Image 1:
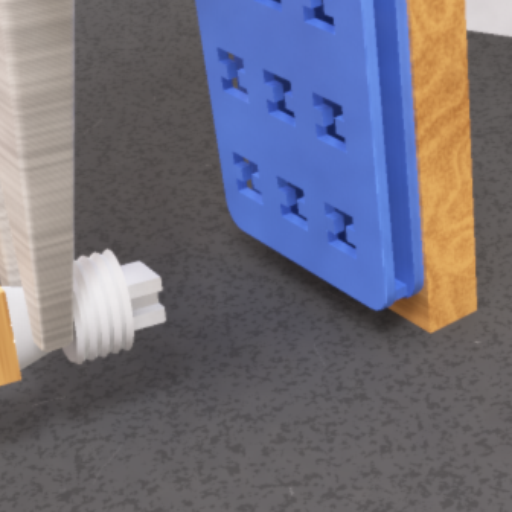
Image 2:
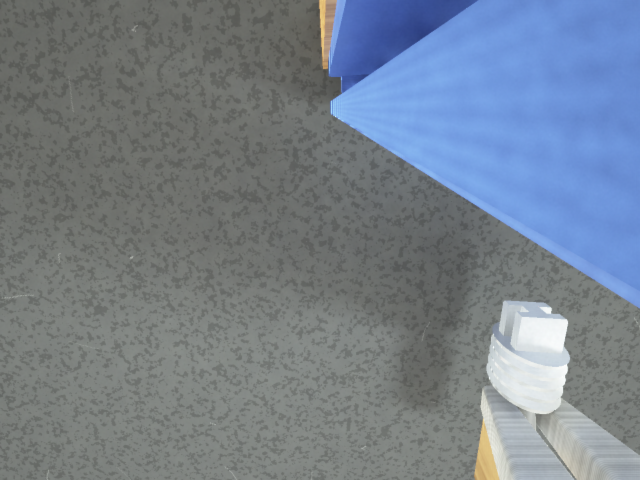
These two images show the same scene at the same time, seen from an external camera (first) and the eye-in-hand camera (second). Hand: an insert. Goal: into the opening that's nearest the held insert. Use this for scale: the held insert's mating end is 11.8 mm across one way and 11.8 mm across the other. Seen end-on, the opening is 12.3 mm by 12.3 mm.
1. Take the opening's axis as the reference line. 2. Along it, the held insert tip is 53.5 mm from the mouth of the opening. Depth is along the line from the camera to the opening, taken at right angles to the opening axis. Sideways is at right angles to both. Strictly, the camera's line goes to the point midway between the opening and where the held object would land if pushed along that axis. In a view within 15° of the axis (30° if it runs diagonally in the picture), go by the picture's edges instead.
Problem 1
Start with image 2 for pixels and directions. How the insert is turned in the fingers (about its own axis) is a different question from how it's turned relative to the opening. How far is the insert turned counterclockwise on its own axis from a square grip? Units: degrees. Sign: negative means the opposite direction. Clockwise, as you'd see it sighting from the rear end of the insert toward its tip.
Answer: 3

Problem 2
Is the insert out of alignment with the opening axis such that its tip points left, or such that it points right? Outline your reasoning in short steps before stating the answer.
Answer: Tip at (534, 309)
20 mm back along its center line: (522, 374)
If it were straight, that would be at (526, 370)
The difference has a component of 3.1 px left
At about 4.03 px/mm, that's 3.1 / 4.03 = 0.8 mm
Its rear end leans asin(0.8 / 20) = 2° that way, so its tip points right
Final answer: right

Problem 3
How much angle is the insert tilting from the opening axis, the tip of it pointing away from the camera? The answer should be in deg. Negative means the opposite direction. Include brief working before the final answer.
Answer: Tip at (534, 309)
20 mm back along its center line: (522, 374)
If it were straight, that would be at (526, 370)
The difference has a component of 5.4 px towards the camera
At about 2.05 px/mm, that's 5.4 / 2.05 = 2.6 mm
Its rear end leans asin(2.6 / 20) = 7° that way, so its tip points away from the camera
Final answer: 7

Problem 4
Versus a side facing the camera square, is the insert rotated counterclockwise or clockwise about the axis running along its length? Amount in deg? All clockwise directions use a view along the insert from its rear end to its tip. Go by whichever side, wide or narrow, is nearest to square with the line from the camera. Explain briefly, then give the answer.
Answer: Across its tip, its midline runs from (513, 308) to (555, 310)
Square to the camera, that would run from (511, 304) to (557, 314)
So it's rolled about 28° clockwise
Final answer: clockwise, 28°

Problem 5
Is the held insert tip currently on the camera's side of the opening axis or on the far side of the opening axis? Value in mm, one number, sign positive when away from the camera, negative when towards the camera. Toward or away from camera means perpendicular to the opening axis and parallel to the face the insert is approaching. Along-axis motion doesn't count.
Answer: -4.6

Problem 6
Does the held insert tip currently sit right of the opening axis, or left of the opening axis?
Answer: left
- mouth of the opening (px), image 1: (340, 230)
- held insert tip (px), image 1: (153, 290)
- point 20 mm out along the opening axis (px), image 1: (277, 257)
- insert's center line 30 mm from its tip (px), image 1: (36, 322)
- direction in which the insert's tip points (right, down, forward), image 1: [0.83, -0.31, 0.46]
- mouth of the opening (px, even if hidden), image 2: (575, 100)
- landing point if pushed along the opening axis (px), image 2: (561, 101)
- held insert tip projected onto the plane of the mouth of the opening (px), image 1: (328, 215)

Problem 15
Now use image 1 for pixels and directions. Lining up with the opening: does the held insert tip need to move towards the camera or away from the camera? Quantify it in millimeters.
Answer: towards, 2.7 mm

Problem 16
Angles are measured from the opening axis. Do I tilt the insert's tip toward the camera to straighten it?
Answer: No.

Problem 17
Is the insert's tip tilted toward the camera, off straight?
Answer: Yes.
